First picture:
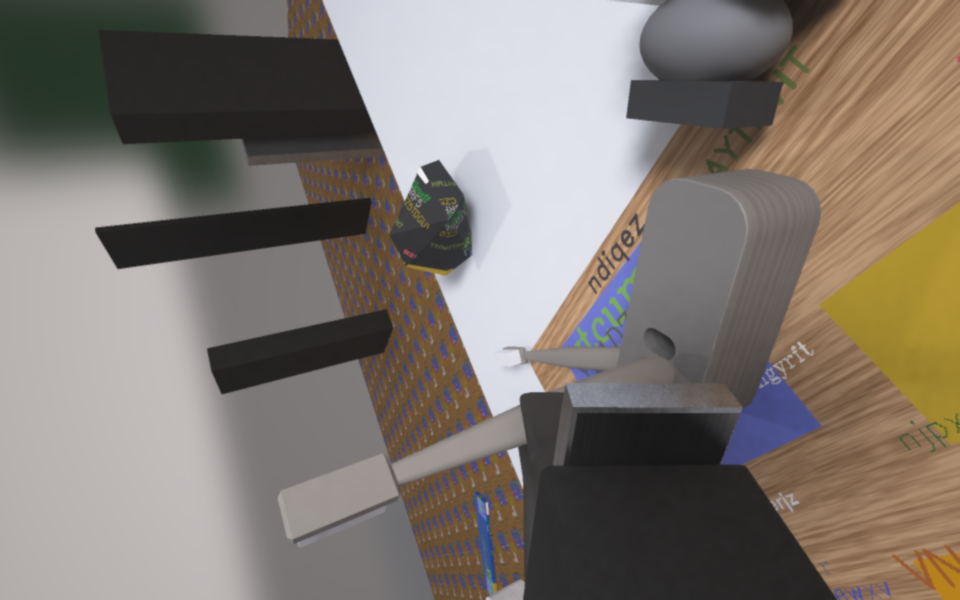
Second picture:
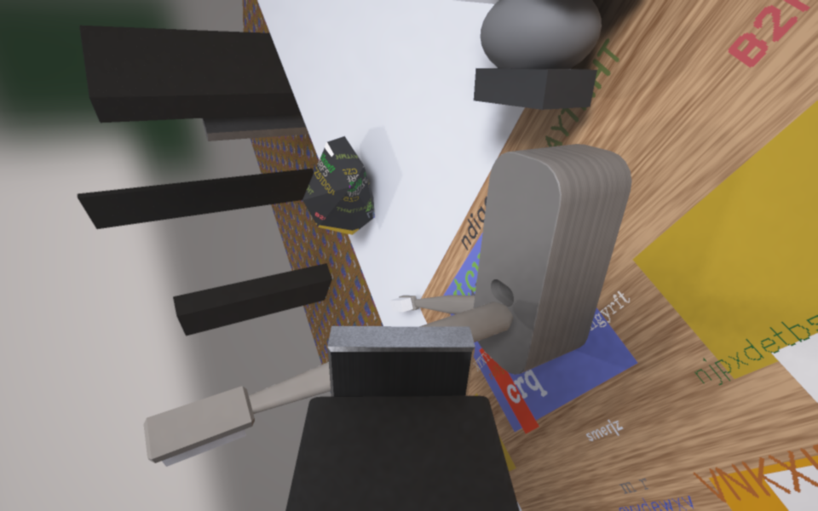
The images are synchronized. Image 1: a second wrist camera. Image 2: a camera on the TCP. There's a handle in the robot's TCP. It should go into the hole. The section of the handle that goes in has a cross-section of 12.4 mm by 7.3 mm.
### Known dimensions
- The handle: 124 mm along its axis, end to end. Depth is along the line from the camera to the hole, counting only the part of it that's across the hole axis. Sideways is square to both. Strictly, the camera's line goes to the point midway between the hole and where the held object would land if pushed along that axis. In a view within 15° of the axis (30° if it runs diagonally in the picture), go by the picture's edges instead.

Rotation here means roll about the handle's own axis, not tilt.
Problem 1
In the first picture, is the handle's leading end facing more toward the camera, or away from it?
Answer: Away
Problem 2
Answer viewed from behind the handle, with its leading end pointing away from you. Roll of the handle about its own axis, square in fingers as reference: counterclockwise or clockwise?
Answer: Clockwise
